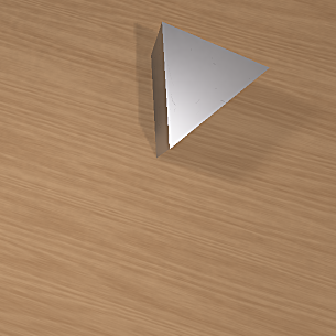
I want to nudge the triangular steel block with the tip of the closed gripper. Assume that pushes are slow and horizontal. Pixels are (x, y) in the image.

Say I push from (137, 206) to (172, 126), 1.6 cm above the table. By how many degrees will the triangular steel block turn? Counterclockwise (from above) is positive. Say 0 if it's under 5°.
0

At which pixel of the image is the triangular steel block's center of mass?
(189, 90)

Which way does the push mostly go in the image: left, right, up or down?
up
